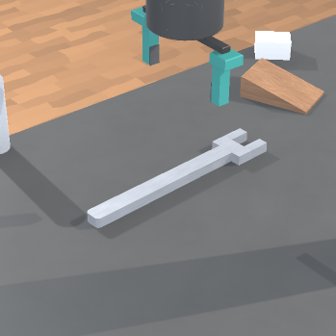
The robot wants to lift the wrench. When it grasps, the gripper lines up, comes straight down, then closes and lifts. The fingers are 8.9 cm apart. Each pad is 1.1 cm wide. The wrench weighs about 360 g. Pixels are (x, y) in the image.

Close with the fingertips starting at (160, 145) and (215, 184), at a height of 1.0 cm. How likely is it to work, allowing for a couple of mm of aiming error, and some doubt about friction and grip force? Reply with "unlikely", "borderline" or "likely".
borderline
